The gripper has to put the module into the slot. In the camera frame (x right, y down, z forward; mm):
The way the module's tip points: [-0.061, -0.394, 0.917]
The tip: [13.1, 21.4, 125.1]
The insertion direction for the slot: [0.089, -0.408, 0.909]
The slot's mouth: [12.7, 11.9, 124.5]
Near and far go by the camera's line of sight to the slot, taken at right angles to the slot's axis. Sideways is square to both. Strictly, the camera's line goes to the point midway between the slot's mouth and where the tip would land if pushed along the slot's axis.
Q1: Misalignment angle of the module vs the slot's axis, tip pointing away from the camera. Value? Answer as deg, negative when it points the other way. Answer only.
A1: 0
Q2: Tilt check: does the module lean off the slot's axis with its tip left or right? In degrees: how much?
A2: 9° left
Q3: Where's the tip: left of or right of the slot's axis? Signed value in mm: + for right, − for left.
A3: 0
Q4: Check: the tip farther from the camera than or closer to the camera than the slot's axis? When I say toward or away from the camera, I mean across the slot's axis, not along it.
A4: Farther
